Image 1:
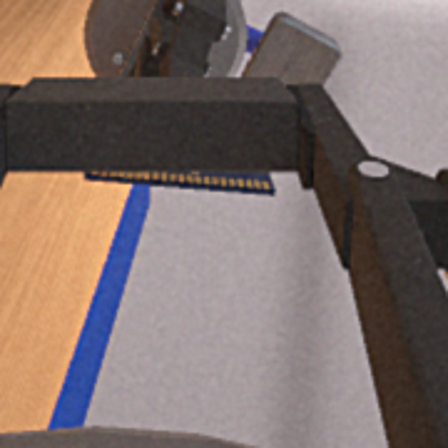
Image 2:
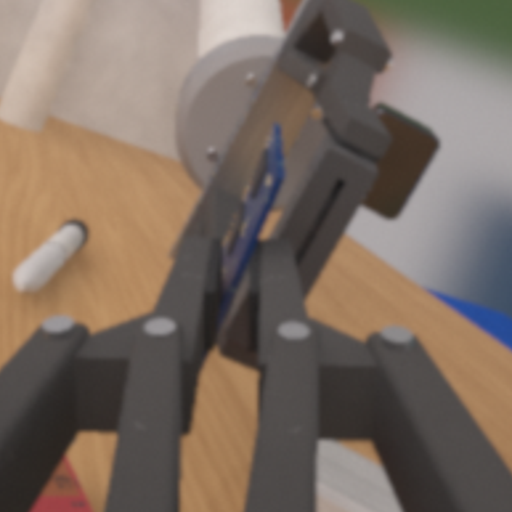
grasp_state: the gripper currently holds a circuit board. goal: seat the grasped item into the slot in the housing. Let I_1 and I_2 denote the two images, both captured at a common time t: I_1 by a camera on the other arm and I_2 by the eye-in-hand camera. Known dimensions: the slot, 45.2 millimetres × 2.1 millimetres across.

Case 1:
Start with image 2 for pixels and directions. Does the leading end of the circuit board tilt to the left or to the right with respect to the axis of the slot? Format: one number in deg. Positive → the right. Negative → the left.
-6

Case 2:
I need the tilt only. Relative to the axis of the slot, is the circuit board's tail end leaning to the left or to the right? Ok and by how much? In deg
right, 6 deg

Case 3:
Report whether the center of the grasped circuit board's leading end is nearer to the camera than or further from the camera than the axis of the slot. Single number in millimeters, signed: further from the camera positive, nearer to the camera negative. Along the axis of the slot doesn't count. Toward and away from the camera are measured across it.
-10

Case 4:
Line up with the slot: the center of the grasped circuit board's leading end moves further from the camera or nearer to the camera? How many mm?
further, 10 mm

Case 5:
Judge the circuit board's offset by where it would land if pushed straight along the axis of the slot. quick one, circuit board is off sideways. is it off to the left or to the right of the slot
to the left

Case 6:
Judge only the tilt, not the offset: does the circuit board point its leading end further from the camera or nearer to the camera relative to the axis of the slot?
nearer

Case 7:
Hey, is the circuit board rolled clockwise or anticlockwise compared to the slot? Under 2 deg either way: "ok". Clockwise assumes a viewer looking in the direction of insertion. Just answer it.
anticlockwise

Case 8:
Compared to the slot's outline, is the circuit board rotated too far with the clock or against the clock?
against

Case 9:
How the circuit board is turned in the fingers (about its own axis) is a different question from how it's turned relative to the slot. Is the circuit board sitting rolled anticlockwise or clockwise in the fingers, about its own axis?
clockwise

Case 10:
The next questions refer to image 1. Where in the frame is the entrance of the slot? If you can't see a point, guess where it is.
(155, 107)

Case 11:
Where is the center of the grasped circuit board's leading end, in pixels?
(179, 185)

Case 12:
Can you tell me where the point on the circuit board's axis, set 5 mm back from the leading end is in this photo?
(179, 176)

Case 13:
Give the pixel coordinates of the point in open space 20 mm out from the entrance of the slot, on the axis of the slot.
(157, 89)

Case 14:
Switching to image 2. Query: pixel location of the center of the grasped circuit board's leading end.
(243, 204)

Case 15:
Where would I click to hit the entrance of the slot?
(298, 257)

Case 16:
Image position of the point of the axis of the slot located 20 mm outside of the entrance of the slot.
(294, 289)

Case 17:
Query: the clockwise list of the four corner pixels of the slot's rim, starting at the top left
(338, 177), (346, 182), (260, 333), (253, 329)

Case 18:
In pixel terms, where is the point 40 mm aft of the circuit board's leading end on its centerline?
(237, 278)

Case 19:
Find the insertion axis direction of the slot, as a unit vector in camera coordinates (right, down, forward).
[0.12, -0.12, 0.99]

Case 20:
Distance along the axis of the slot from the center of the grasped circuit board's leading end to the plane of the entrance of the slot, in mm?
2 mm

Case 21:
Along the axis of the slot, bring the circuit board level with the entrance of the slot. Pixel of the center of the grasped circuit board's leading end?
(244, 202)

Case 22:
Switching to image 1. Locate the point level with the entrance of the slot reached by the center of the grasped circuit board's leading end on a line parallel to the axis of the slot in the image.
(179, 188)
